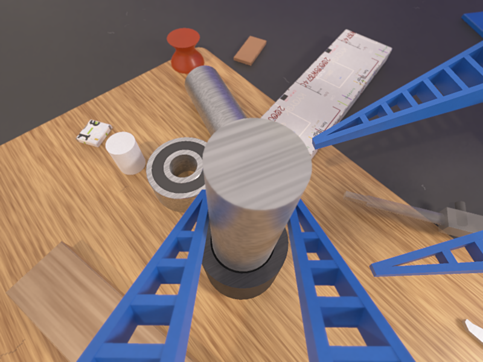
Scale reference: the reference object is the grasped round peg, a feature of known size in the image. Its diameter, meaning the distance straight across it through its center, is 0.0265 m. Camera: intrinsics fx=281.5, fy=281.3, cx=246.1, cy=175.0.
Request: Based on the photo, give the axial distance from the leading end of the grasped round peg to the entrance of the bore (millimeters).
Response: 2.3
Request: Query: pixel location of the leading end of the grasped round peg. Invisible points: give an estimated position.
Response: x=243, y=239
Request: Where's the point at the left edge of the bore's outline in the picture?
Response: x=210, y=238
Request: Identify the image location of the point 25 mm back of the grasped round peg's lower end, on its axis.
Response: x=246, y=218
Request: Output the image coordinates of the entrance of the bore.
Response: x=242, y=239
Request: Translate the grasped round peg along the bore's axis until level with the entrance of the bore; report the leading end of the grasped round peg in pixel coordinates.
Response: x=242, y=241
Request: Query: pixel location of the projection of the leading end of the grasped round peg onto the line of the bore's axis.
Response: x=242, y=238
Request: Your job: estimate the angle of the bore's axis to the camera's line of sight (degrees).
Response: 18
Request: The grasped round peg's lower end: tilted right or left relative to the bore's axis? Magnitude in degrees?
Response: 2° left
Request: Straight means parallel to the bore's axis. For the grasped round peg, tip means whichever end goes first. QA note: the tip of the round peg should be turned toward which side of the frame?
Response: Right
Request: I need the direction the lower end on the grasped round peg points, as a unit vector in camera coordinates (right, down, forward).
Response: [-0.07, 0.51, 0.86]
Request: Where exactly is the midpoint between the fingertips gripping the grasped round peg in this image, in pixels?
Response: x=248, y=194
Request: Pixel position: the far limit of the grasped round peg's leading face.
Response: x=244, y=211
